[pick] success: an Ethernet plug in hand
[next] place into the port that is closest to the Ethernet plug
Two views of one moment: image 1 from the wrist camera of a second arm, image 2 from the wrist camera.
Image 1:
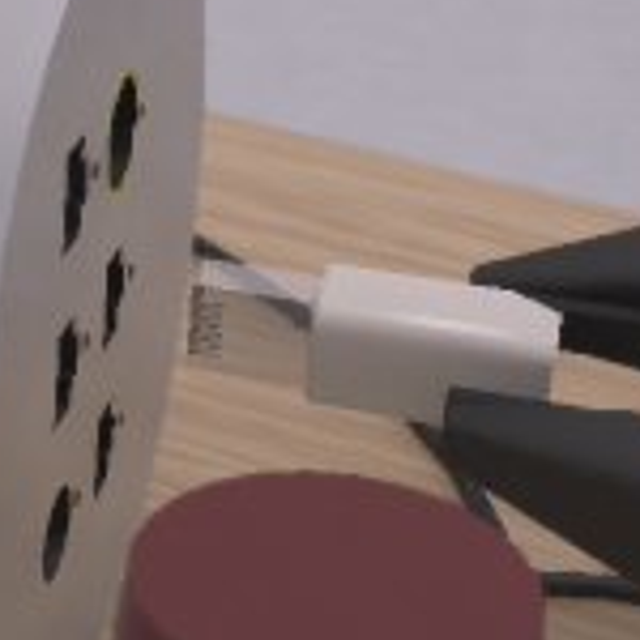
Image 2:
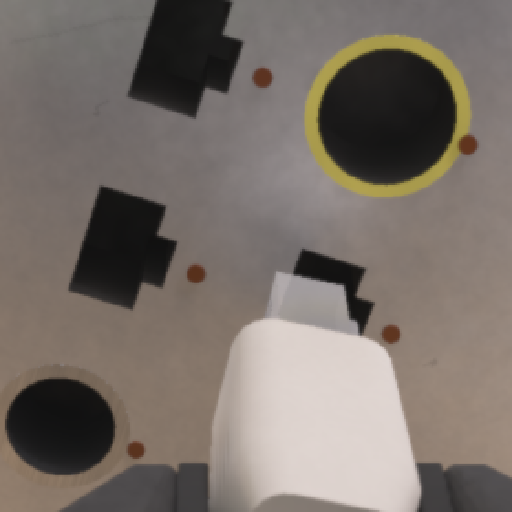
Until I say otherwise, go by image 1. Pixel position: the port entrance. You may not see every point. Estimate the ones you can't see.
[112, 298]

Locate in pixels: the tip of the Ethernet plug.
[194, 312]

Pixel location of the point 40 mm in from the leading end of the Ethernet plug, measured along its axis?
[524, 365]

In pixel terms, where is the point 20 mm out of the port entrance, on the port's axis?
[270, 323]

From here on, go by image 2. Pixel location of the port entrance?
[314, 309]

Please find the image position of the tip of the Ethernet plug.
[295, 332]

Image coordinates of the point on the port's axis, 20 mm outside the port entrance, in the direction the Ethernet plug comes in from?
[324, 390]

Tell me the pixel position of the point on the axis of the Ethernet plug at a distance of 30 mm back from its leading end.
[308, 480]

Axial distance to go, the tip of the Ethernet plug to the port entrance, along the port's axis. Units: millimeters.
11.0 mm

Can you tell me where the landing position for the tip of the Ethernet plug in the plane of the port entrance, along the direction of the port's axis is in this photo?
[291, 291]

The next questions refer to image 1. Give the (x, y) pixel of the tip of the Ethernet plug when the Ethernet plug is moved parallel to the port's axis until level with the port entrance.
[106, 298]

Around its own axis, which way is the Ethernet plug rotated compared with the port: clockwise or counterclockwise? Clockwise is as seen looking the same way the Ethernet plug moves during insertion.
Counterclockwise

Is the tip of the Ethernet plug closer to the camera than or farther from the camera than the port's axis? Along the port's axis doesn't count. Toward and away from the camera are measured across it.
Closer

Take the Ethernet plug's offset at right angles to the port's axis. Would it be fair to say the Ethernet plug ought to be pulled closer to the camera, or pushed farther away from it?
pushed
